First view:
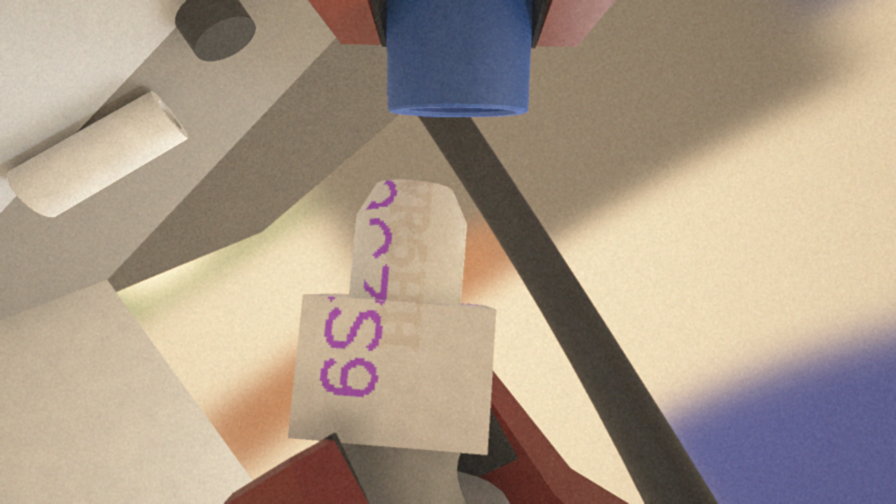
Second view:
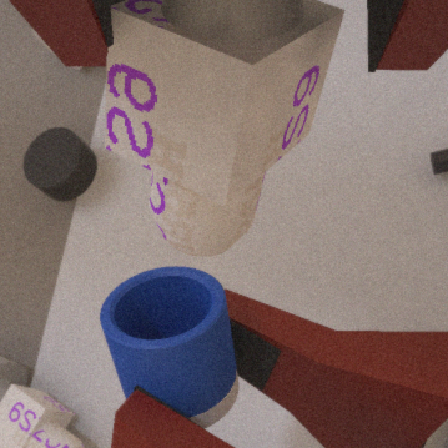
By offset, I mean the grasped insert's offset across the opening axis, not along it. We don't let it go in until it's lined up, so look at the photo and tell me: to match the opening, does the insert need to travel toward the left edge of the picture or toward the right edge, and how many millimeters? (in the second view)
Toward the left edge, 9 mm

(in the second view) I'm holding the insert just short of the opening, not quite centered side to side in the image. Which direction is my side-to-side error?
Rightward.

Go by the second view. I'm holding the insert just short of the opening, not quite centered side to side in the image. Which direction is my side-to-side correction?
Leftward.

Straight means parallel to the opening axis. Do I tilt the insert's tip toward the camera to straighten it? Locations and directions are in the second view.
Yes.

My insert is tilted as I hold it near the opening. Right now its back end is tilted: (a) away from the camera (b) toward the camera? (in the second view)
b

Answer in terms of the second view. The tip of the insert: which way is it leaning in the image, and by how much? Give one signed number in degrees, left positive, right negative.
14.8°

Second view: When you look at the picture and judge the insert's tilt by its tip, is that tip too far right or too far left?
The tip is too far left.

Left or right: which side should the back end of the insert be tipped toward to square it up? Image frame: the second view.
Left

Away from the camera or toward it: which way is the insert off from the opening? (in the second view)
away
